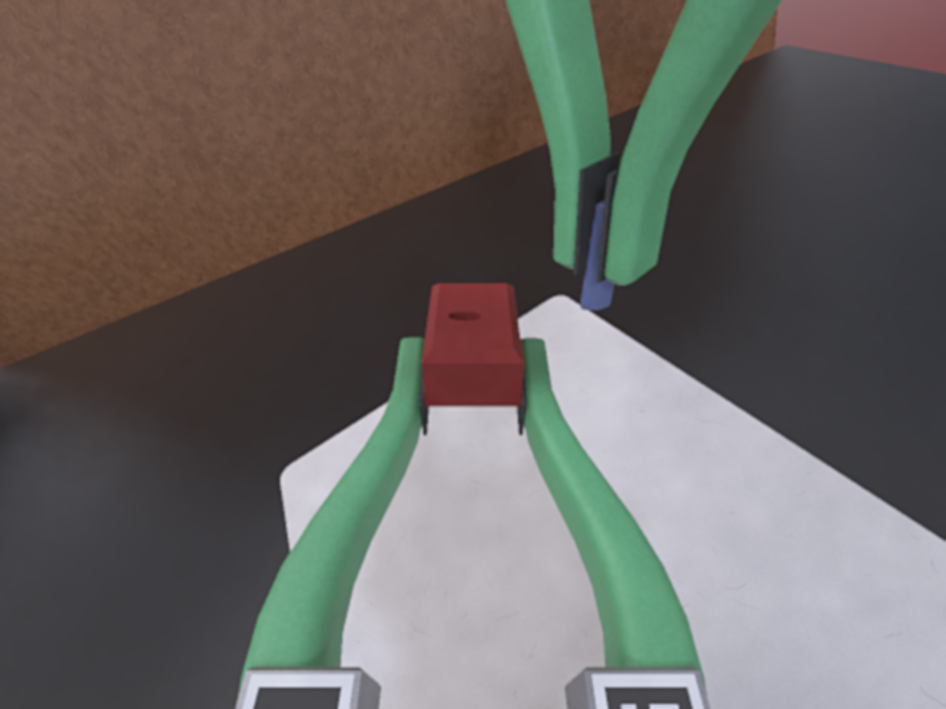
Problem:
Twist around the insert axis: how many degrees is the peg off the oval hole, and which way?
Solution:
17°, counterclockwise

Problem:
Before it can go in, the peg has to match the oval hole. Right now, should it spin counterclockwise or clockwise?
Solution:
clockwise

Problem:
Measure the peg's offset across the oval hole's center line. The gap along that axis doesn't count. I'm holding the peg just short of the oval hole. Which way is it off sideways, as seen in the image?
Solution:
Right.

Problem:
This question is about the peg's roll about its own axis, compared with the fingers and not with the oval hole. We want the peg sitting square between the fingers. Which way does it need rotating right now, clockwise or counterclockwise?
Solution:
It needs rotating counterclockwise, by 27°.

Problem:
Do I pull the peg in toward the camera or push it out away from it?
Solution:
Pull it in toward the camera, 7.1 mm.
